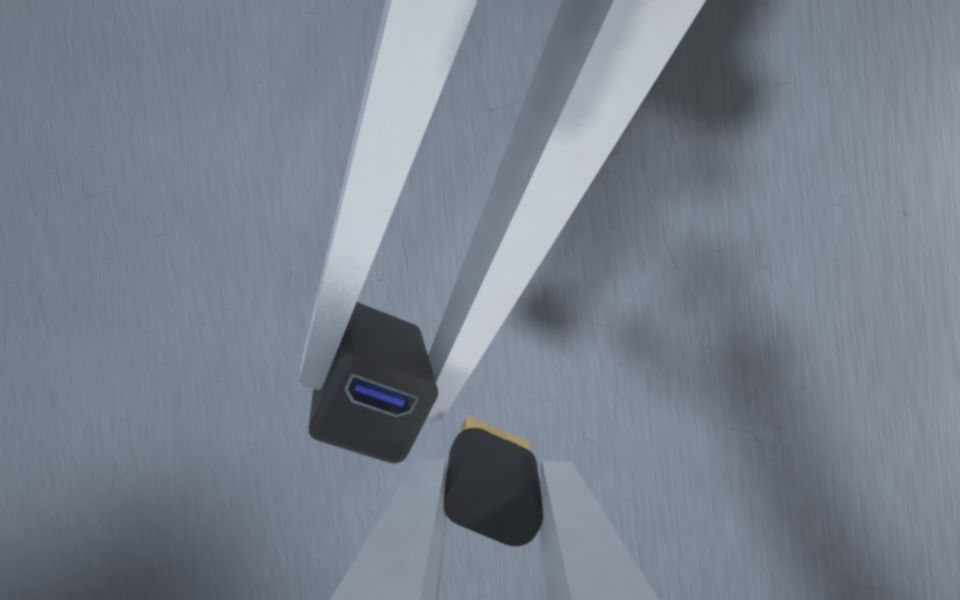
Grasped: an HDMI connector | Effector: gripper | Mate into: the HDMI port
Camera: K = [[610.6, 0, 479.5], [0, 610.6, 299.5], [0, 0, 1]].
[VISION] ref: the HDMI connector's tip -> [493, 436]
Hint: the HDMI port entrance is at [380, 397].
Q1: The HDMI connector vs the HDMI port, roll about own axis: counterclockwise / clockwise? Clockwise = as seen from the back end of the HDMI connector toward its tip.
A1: counterclockwise
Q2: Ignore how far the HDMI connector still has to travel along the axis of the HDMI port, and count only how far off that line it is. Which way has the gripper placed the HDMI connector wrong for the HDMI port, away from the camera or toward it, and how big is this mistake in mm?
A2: Away from the camera, 9.8 mm.
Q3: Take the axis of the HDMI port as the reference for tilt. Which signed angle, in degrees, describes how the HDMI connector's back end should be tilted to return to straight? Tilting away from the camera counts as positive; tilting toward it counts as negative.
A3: +8°
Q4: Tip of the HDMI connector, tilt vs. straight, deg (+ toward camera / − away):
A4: -8°
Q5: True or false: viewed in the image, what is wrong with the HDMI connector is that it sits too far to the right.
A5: True
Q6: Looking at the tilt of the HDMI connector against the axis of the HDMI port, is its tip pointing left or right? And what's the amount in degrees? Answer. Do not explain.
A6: right, 11°
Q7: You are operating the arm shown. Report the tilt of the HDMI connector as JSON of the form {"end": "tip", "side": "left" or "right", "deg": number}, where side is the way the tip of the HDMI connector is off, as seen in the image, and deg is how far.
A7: {"end": "tip", "side": "right", "deg": 11}
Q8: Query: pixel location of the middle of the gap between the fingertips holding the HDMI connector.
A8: [493, 488]
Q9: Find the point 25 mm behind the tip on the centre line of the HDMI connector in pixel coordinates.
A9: [493, 505]
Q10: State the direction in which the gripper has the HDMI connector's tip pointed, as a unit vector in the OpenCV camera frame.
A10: [0.02, -0.24, 0.97]
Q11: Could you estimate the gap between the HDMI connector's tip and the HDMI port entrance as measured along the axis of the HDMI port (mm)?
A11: 11.3 mm
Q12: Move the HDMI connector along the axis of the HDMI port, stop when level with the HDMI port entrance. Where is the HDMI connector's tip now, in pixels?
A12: [482, 409]
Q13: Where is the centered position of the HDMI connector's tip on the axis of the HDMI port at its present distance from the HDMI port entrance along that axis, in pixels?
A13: [383, 424]
